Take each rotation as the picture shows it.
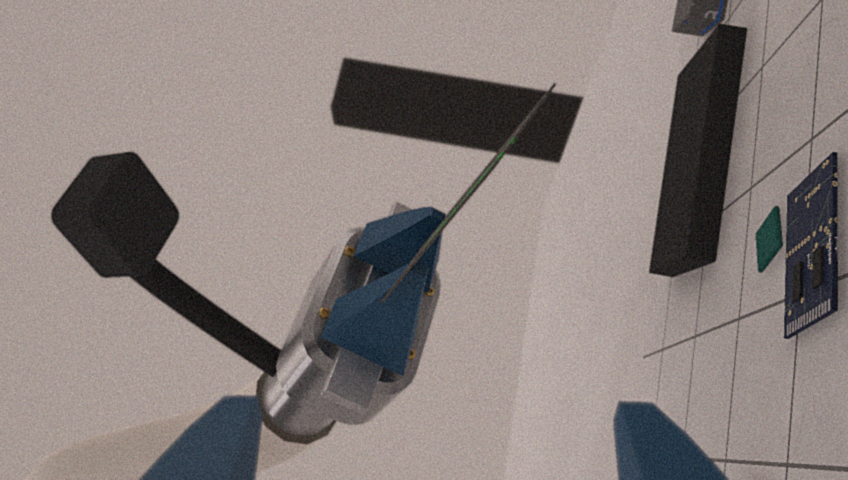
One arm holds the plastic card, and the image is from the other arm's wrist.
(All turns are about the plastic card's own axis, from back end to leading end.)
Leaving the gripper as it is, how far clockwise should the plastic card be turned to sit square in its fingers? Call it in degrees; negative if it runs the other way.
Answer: -15
